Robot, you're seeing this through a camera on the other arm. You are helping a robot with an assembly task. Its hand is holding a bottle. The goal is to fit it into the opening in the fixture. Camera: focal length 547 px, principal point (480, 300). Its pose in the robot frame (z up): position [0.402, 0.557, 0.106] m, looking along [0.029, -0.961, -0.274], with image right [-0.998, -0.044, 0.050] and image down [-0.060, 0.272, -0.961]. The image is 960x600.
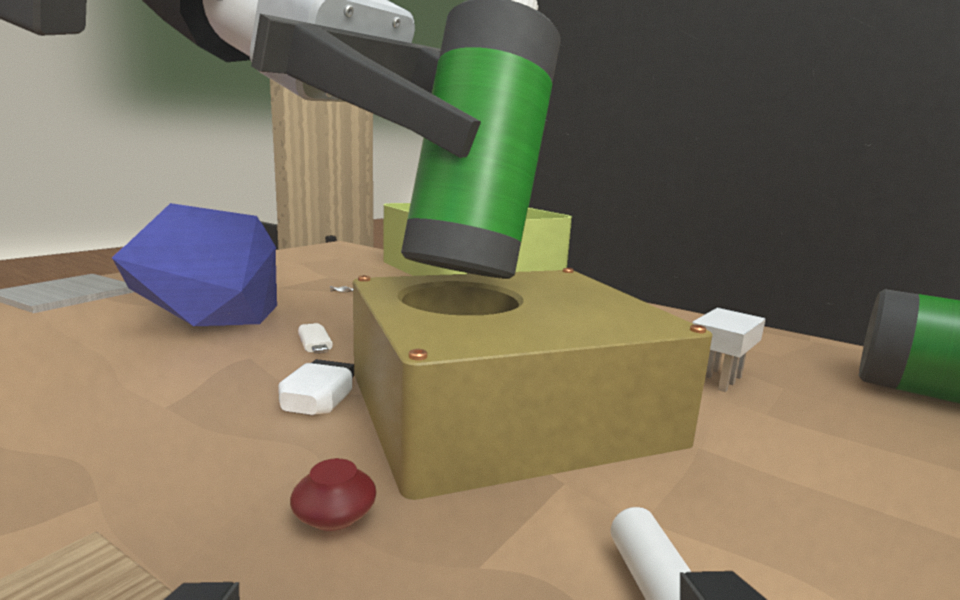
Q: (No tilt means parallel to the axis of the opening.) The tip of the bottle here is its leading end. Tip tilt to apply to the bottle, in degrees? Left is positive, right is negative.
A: -9°

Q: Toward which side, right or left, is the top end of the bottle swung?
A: right
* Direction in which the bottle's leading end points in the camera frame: [-0.19, 0.98, -0.01]

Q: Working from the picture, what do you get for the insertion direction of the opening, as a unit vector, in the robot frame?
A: [0.00, 0.00, -1.00]
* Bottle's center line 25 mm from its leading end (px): (468, 212)
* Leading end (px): (457, 268)

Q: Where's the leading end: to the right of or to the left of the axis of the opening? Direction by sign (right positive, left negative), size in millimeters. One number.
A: -2

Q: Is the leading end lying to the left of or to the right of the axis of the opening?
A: Left
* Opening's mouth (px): (460, 296)

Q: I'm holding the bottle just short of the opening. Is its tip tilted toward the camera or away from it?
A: Toward the camera.

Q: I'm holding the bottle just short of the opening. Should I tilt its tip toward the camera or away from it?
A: Away from the camera.

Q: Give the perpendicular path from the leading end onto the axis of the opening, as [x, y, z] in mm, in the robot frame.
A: [-2.1, -0.5, 0.0]

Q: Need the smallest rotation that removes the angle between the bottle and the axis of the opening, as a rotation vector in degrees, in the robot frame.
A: [-16, 8, 0]
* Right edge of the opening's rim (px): (518, 298)
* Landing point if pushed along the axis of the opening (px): (456, 296)
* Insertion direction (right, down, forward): [-0.05, 0.96, 0.27]
